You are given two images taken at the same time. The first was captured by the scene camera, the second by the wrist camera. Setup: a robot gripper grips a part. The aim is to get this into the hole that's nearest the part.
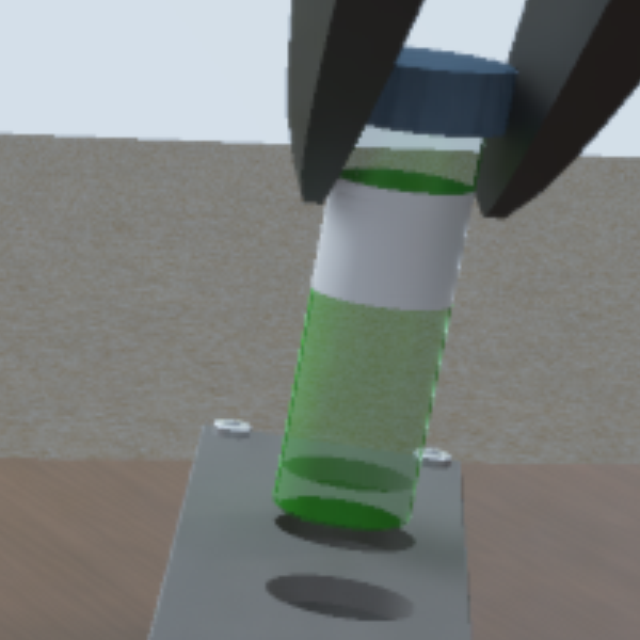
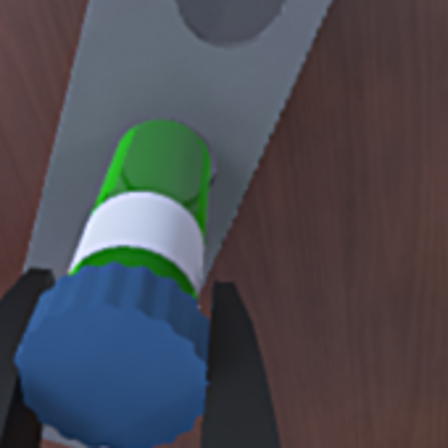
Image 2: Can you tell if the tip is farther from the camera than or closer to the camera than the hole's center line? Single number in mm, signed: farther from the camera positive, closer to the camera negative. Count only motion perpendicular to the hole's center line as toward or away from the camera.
-1.5

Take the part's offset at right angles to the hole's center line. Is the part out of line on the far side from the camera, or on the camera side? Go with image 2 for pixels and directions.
On the camera side, 1.5 mm.

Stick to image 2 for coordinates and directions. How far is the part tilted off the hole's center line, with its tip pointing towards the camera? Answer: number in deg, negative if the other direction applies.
0

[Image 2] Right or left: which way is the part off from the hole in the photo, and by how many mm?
Left, 1.1 mm

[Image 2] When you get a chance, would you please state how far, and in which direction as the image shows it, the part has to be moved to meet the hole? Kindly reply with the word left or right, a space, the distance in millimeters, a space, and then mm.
right 1.1 mm

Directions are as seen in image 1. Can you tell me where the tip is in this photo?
[340, 513]

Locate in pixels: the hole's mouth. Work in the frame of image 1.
[344, 531]

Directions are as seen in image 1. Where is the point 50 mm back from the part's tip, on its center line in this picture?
[395, 223]

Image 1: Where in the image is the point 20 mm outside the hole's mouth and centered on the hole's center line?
[366, 417]

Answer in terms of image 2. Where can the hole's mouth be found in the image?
[167, 167]

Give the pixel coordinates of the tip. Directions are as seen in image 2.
[163, 165]

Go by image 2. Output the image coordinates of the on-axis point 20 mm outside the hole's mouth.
[158, 205]

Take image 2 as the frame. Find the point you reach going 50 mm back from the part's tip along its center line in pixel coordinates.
[135, 281]

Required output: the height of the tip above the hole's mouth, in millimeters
2.6 mm

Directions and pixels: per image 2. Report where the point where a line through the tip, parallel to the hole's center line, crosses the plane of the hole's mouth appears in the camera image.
[164, 160]

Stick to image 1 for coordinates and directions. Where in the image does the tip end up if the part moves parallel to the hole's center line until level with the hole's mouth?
[337, 528]
